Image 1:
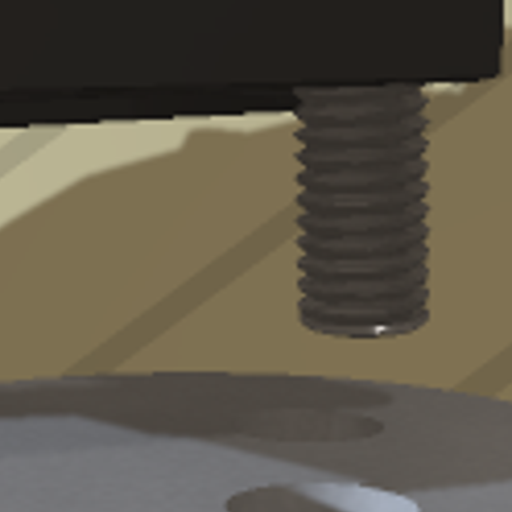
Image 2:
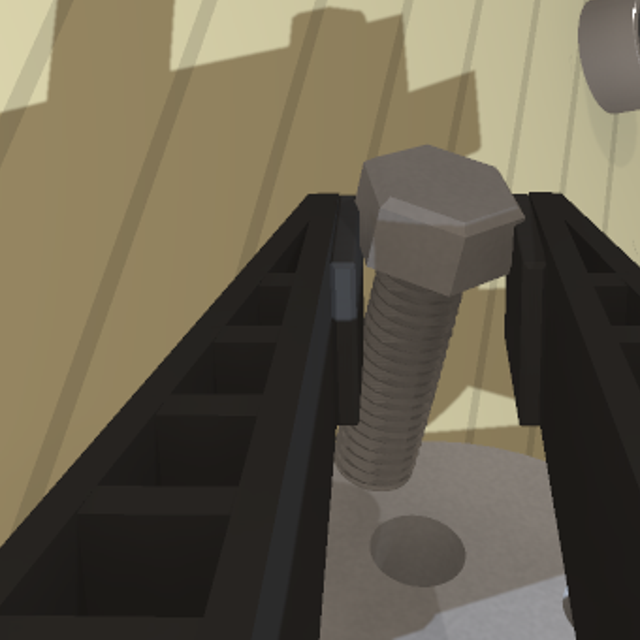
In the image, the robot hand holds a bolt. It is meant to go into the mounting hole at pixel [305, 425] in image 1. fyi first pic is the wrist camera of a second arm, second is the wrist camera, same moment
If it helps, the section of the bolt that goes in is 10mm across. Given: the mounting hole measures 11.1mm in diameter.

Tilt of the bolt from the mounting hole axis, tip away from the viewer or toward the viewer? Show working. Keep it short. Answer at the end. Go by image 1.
If it were straight, the bolt would be seen about 82° from end-on
It's seen about 74° from end-on
Its rear end leans 82 - 74 = 8° toward the viewer, so its tip points away from the viewer
So: Away
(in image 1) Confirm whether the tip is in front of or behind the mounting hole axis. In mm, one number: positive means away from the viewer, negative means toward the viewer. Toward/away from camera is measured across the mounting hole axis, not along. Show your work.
Image 1: tip at [363, 320], mounting hole at [305, 425]
Image 2: tip at [372, 462], mounting hole at [417, 549]
Let g be the gap along the axis, d the offset away from image 1's camera, and s the offset to the right in image 1
s ≈ 4.1 mm
In image 1 it looks 7.7 mm out along the axis: 0.98 g + 0.21 d = 7.7
In image 2 it looks -6.5 mm across the axis (right is positive): -0.97 d + 0.25 s = -6.5
Solving: g = 6.2 mm, d = 7.8 mm
So: 7.8
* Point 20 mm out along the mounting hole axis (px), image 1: [307, 139]
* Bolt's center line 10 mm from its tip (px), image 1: [362, 188]
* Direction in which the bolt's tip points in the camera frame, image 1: [0.03, 0.98, 0.19]
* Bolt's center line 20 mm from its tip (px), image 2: [407, 327]
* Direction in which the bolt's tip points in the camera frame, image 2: [-0.19, 0.89, 0.41]
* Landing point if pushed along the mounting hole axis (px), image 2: [368, 505]
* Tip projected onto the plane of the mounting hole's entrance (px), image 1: [362, 404]
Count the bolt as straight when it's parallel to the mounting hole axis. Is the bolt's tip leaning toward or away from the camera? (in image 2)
It's leaning away from the camera.
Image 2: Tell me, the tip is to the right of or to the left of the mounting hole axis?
Left
